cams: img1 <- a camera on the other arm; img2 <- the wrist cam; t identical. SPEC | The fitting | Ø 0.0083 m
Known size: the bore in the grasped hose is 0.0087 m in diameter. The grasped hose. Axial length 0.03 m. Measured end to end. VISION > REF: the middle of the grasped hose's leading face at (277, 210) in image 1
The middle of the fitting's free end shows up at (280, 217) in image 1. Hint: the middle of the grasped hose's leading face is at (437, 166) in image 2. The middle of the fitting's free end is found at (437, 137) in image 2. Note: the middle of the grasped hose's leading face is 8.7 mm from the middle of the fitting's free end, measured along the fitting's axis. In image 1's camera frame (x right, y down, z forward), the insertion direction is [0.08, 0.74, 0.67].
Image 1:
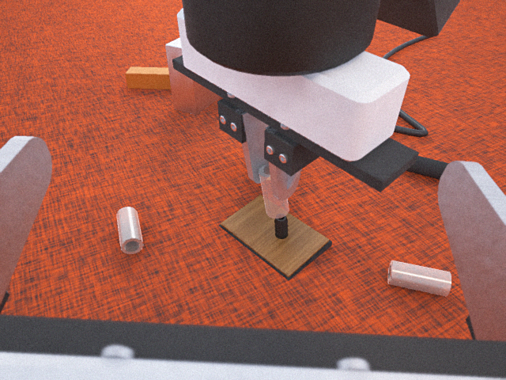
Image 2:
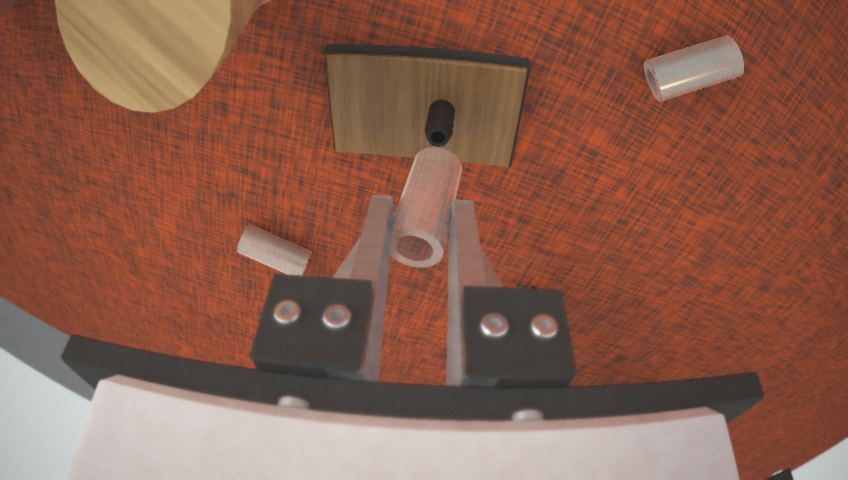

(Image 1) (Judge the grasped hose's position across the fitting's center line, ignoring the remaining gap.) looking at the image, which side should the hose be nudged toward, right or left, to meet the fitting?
right

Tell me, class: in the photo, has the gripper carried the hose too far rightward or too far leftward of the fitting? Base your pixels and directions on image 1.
It has carried it too far leftward.

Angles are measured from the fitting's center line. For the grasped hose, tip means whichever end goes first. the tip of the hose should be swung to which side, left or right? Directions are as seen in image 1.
left

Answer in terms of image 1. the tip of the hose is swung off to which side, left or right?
right

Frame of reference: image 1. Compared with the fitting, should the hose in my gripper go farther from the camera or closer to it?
It should go farther from the camera.
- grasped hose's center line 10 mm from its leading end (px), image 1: (275, 197)
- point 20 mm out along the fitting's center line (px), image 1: (280, 192)
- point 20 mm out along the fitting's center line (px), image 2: (431, 182)
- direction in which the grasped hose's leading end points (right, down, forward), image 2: [0.20, -0.73, 0.65]
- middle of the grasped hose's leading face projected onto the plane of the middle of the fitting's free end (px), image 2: (440, 147)
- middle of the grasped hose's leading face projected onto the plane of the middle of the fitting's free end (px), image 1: (278, 221)

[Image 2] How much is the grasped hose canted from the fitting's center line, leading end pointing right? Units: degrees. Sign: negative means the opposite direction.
5

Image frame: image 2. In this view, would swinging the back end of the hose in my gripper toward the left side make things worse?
Yes
